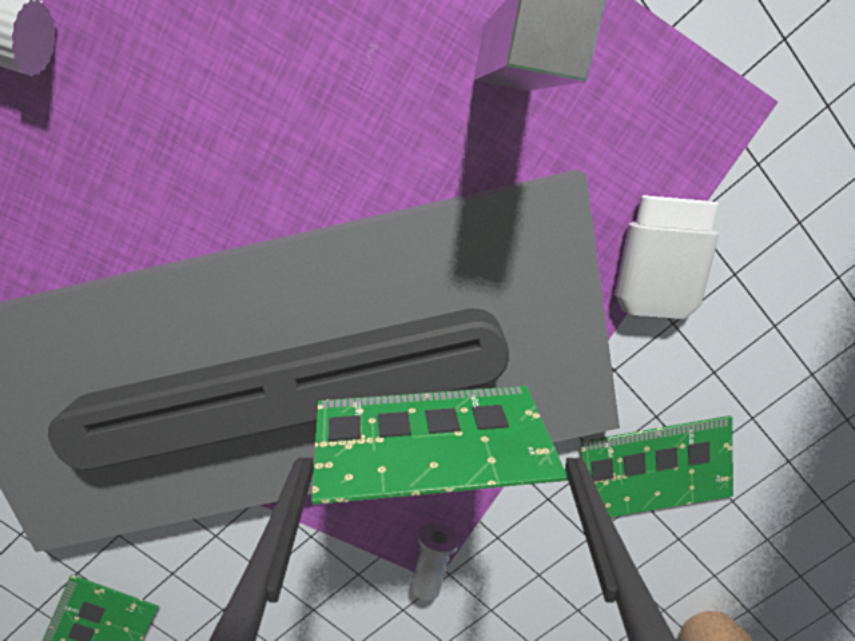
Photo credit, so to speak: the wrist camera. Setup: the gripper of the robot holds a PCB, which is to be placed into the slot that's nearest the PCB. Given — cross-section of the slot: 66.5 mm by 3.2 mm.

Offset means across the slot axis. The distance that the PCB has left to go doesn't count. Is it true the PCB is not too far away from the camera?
Yes

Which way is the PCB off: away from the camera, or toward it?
toward

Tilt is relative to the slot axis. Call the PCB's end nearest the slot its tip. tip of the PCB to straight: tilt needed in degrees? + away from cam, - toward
+9°

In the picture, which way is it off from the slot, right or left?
right

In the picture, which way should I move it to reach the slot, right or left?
left

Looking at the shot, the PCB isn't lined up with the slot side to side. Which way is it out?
Right

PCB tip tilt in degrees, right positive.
-5

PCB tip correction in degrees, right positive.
5

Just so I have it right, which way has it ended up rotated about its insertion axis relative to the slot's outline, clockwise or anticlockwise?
Clockwise

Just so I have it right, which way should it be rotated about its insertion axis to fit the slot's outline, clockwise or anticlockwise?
Anticlockwise

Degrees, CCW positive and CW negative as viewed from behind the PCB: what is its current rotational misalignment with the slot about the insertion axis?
-12°
